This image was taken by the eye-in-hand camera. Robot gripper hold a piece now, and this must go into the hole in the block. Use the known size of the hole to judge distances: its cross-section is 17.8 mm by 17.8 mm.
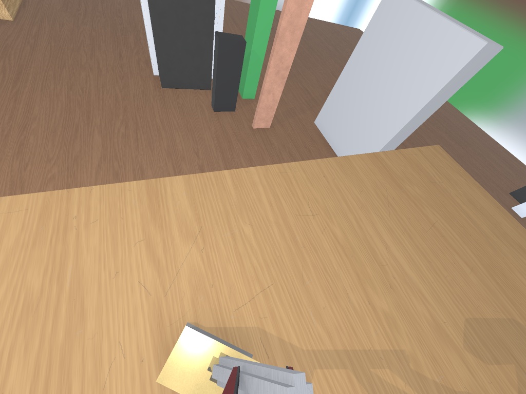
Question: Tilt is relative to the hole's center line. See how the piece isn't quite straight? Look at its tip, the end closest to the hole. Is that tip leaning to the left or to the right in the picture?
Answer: Left

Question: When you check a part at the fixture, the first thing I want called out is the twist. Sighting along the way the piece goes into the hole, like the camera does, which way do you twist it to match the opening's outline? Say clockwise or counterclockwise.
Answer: clockwise

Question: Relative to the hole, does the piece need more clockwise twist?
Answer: Yes.
